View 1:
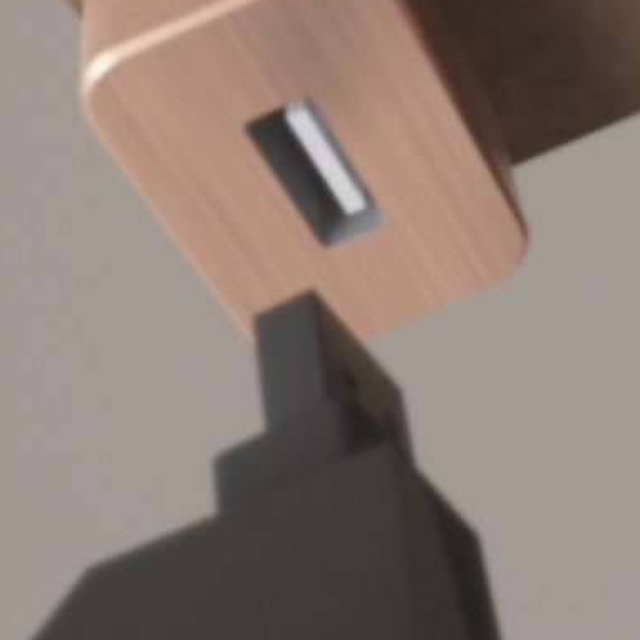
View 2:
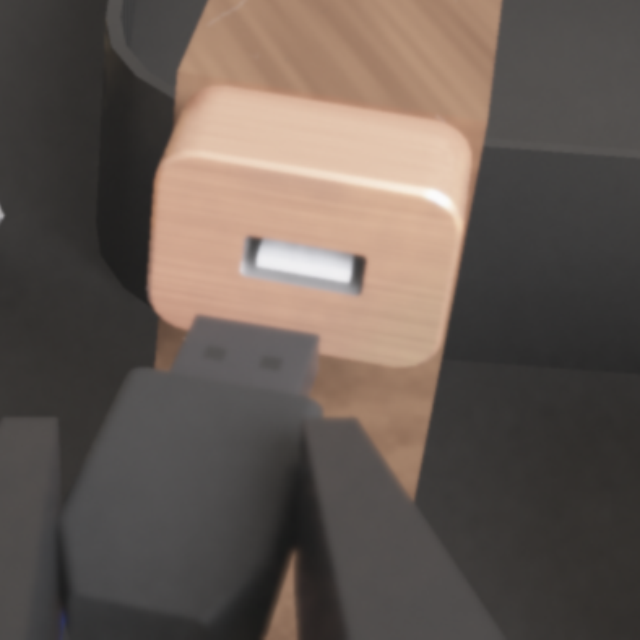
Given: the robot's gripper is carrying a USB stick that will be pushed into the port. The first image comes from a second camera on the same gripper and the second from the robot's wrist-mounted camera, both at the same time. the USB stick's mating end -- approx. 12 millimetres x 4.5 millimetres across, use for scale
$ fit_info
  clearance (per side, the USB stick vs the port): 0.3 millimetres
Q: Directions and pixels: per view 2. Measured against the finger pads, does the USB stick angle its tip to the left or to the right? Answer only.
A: right
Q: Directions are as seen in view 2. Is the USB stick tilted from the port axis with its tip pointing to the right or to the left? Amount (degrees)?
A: 4° right
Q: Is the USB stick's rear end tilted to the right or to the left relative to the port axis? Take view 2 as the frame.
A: left
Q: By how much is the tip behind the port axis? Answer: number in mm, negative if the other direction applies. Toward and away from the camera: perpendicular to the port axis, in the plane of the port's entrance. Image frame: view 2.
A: -1.3
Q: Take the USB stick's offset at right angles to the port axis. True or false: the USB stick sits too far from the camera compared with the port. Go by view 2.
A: False
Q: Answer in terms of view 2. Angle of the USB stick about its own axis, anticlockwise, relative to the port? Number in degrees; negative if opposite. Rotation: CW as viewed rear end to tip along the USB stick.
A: 4
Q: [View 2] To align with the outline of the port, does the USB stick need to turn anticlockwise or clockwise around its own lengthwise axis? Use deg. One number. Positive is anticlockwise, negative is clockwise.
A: -4
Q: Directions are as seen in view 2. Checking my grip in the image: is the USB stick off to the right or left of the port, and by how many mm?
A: Left, 2.4 mm
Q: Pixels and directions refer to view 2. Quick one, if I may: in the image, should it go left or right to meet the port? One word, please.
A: right
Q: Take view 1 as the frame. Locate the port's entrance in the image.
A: [316, 175]
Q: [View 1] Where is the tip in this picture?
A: [329, 353]
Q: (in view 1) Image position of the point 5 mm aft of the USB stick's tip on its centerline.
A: [338, 410]
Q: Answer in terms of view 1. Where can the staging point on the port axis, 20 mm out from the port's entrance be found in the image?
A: [341, 368]
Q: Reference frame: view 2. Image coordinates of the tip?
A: [257, 341]
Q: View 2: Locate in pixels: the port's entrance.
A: [303, 265]
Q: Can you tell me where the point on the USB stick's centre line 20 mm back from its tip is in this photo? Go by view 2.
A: [201, 479]
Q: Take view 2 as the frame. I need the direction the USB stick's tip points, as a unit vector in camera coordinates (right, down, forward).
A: [0.26, -0.52, 0.81]
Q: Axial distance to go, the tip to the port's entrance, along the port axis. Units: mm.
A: 15.5 mm
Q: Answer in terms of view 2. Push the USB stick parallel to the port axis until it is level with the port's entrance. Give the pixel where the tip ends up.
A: [282, 249]
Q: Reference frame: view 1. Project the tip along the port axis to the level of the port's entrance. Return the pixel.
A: [311, 206]
